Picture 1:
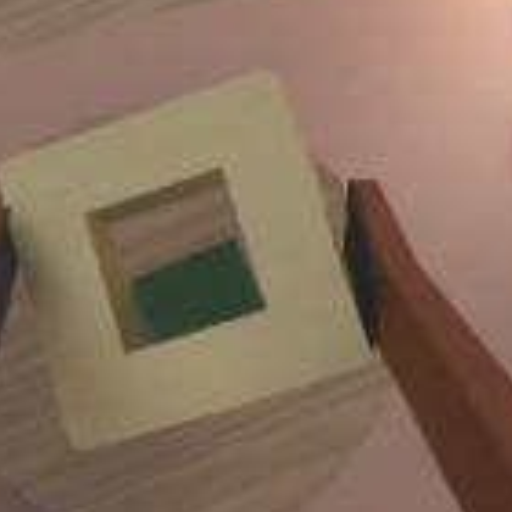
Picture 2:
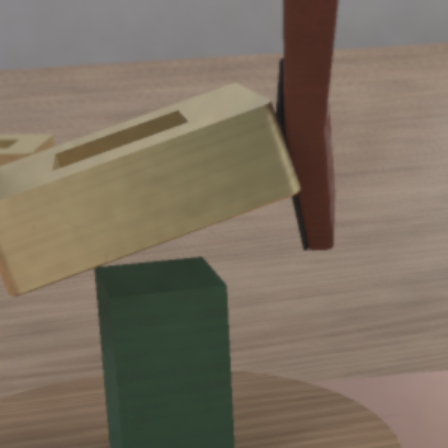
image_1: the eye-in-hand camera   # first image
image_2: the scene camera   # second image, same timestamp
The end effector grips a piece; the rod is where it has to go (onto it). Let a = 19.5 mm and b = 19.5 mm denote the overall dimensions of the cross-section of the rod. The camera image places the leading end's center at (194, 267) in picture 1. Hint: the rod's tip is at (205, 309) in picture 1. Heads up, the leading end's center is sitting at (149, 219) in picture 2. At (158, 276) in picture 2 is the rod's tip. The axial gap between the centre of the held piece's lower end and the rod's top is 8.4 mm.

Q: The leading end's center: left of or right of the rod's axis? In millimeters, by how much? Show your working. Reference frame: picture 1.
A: Leading end at (194, 267), rod at (205, 309)
Gap along the axis ≈ 8.4 mm
Pushed straight on, it lands at (190, 271)
Its miss has a component of 14.8 px left
Scale that way ≈ 5.78 px/mm
Offset = 14.8 / 5.78 = 2.6 mm
Answer: Left, 2.6 mm
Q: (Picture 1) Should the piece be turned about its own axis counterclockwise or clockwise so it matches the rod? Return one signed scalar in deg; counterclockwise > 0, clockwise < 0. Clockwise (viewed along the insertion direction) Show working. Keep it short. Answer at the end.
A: Across its leading end, its midline runs from (152, 132) to (237, 405)
Matched to the rod, that would run from (139, 138) to (252, 400)
So it's rolled about 6° clockwise
Answer: +6
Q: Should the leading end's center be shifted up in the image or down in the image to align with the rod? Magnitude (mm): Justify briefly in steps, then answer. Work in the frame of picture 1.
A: Leading end at (194, 267), rod at (205, 309)
Gap along the axis ≈ 8.4 mm
Pushed straight on, it lands at (190, 271)
Its miss has a component of 37.3 px up in the image
Scale that way ≈ 5.7 px/mm
Offset = 37.3 / 5.7 = 6.5 mm
Answer: Down, 6.5 mm
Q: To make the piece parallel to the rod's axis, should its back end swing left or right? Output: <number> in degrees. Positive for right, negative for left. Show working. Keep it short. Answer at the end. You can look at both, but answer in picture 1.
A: Leading end at (194, 267)
10 mm back along its center line: (180, 263)
If it were straight, that would be at (199, 261)
The difference has a component of 18.4 px left
At about 6.31 px/mm, that's 18.4 / 6.31 = 2.9 mm
Its back end leans asin(2.9 / 10) = 17° that way, so its leading end points right
Answer: +17
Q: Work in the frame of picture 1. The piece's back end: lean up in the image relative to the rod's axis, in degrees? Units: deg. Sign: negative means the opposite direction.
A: -1
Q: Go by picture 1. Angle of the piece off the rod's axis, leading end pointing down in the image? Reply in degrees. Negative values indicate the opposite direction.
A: -1
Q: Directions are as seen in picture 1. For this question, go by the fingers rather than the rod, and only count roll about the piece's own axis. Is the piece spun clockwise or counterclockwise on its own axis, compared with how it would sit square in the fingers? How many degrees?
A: Counterclockwise, 17°
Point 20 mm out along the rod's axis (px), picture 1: (216, 301)
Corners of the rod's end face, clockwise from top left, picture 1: (131, 279), (234, 236), (279, 337), (175, 382)
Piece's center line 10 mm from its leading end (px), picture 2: (128, 165)
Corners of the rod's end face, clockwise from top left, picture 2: (94, 267), (202, 256), (227, 285), (109, 297)
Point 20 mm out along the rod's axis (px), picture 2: (150, 160)
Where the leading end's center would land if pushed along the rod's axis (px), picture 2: (152, 265)
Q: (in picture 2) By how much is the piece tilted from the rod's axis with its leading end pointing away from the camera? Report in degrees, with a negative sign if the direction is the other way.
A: -3
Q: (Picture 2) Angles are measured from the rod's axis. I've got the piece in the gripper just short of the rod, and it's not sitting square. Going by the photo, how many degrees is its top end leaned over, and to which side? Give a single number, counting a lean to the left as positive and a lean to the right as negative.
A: 17°
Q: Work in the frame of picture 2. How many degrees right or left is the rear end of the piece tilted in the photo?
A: 17° left.
